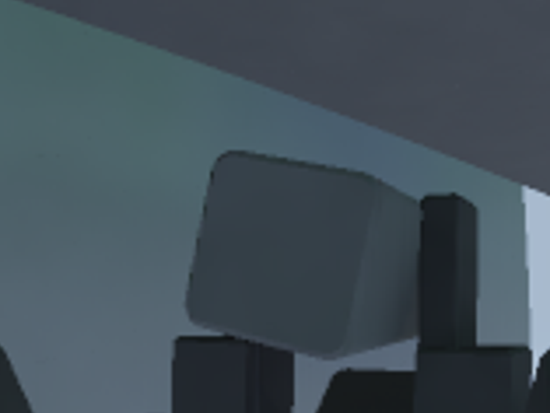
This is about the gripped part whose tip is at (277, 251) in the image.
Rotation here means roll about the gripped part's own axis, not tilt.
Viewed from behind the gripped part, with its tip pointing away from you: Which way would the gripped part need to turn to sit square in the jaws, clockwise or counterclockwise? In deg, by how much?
12° clockwise
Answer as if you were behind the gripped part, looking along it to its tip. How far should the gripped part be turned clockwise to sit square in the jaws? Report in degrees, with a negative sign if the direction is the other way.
+12
